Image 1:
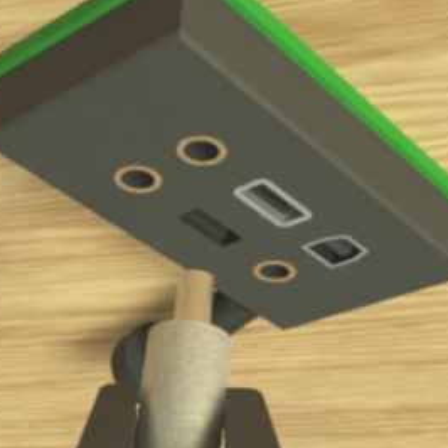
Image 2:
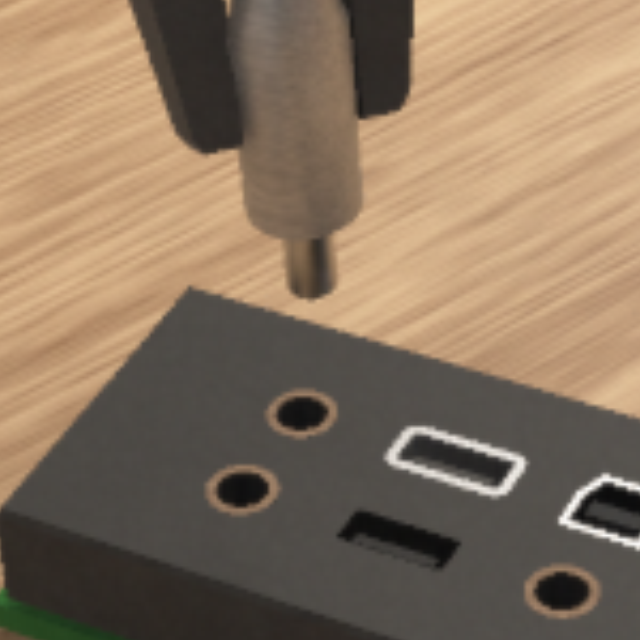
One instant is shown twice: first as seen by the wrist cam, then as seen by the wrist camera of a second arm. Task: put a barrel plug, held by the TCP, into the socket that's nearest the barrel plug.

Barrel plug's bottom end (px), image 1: (197, 273)
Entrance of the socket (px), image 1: (201, 150)
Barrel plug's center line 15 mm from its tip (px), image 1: (187, 363)
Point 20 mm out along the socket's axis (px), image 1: (194, 259)
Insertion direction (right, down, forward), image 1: [0.09, -0.84, 0.53]
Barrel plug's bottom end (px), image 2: (313, 288)
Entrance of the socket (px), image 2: (301, 413)
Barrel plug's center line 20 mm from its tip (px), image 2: (296, 128)
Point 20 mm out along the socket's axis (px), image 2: (293, 267)
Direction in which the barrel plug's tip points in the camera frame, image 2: [0.10, 0.63, 0.77]
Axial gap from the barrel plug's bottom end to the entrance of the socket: 20 mm
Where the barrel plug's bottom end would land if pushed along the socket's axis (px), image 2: (320, 435)
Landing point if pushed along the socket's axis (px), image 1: (204, 166)

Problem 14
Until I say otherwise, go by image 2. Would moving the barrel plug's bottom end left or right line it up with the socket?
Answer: Left

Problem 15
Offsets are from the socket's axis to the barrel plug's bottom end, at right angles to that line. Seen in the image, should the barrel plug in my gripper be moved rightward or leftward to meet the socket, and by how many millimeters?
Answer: Leftward, 2 mm

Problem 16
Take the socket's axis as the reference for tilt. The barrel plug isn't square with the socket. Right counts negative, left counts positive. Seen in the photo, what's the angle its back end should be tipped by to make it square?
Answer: -2.3°

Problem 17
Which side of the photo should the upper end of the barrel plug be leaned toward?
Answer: The right.

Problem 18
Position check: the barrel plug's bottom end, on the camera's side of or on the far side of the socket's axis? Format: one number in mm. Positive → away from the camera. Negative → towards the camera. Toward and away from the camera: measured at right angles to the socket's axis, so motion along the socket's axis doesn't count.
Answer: -4

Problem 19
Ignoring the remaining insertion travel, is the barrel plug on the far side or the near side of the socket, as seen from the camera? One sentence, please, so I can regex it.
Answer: It is on the near side.

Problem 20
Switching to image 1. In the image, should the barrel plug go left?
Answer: Yes

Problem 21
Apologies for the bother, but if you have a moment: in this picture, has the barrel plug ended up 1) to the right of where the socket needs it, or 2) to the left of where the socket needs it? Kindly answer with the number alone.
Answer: 1

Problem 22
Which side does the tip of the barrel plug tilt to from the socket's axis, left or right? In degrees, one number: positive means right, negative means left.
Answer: 2.5

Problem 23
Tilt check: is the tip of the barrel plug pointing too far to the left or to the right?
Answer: right
